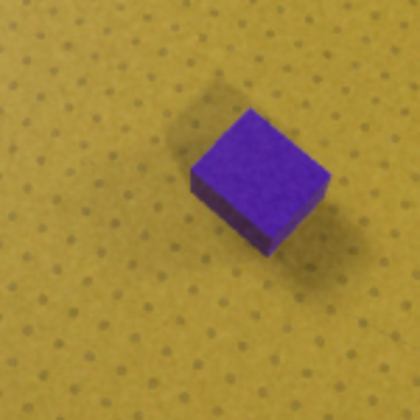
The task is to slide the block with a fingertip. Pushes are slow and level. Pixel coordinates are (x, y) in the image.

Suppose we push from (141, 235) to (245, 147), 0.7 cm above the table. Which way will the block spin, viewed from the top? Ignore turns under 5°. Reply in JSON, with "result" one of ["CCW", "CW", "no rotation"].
{"result": "CW"}
